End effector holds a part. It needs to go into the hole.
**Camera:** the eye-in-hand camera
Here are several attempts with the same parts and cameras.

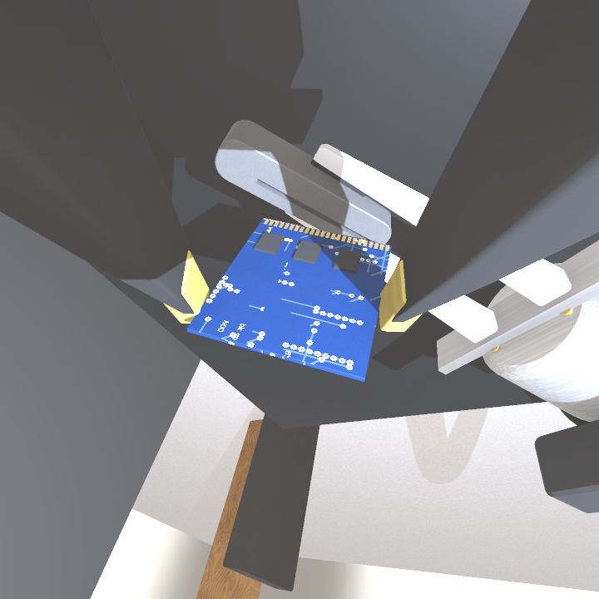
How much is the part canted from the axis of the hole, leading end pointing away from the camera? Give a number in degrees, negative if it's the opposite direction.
4

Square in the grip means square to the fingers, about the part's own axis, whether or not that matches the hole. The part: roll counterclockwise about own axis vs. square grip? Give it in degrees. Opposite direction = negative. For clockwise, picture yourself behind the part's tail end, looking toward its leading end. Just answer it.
-1

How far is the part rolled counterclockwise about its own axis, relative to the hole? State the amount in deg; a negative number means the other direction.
25

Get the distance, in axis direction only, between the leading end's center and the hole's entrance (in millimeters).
4.3 mm

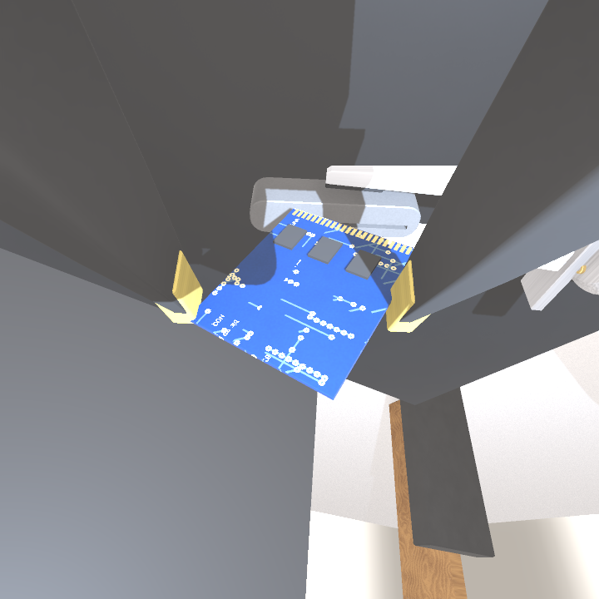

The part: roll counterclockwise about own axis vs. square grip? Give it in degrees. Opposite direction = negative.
7

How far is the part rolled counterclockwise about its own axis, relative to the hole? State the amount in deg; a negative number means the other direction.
6

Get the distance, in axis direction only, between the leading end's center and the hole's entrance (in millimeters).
19.0 mm

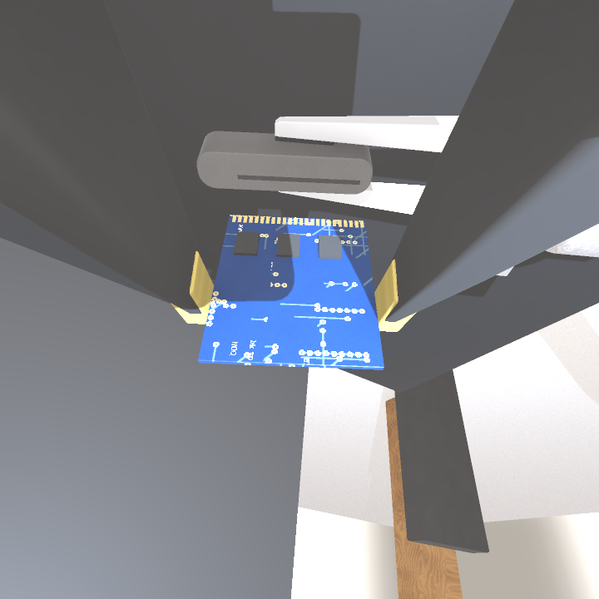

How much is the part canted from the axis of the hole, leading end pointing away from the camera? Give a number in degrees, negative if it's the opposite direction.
0

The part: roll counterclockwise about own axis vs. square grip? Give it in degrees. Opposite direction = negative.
0

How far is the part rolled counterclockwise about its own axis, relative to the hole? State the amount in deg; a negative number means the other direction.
0

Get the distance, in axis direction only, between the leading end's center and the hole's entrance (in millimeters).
24.3 mm

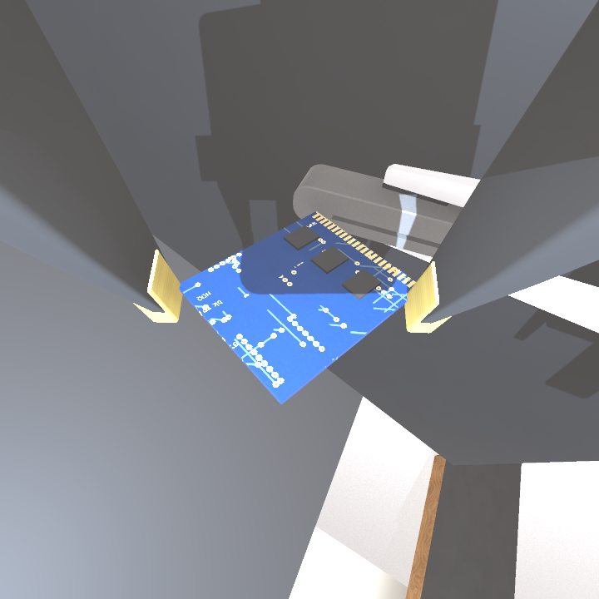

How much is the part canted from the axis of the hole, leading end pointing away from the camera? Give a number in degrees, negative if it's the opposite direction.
0

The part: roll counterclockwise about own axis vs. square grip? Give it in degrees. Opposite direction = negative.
-1

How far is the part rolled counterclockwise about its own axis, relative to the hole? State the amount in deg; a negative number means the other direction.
0

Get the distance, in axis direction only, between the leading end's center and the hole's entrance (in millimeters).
11.3 mm
